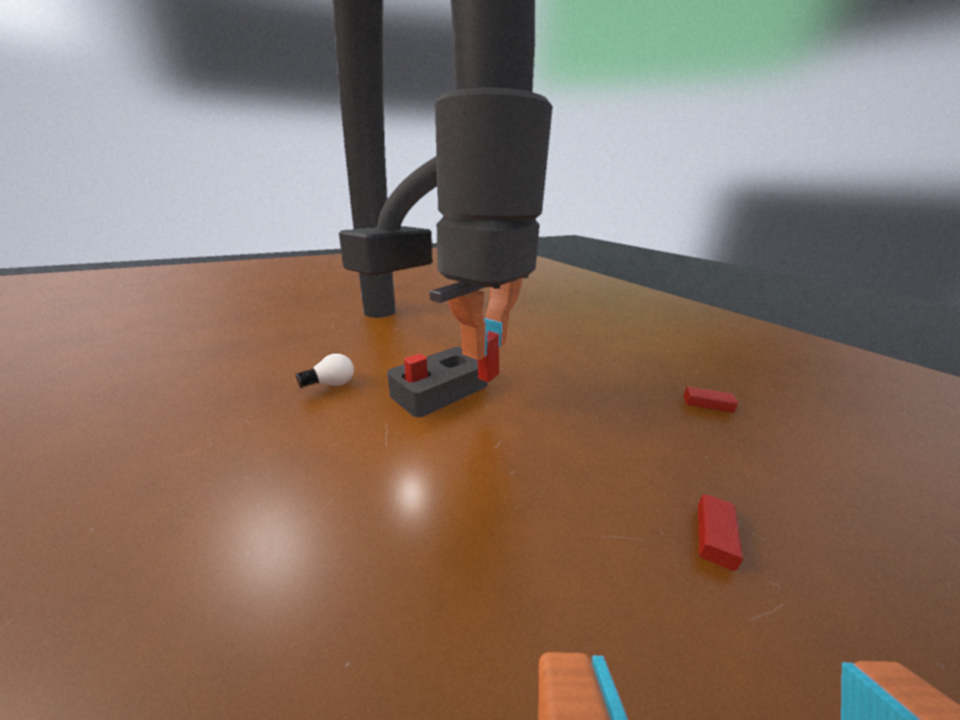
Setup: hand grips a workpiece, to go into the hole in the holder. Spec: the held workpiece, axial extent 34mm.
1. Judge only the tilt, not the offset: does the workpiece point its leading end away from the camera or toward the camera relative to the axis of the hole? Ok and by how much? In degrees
away, 3°

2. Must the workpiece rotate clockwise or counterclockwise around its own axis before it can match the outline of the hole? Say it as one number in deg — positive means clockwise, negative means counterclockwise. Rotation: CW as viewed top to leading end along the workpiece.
+11

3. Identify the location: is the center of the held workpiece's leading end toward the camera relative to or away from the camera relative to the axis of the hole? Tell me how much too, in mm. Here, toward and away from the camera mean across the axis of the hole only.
toward, 32.1 mm

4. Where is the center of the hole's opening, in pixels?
(453, 361)

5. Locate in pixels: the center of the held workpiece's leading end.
(489, 375)

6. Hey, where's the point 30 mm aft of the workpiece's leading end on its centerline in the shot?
(487, 340)

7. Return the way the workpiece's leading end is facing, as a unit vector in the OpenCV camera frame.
[0.05, 0.86, 0.50]

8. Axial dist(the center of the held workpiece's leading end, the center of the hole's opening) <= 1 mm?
no

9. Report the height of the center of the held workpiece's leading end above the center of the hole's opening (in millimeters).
4.7 mm

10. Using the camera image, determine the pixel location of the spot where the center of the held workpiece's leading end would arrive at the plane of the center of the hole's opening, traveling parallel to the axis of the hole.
(488, 381)
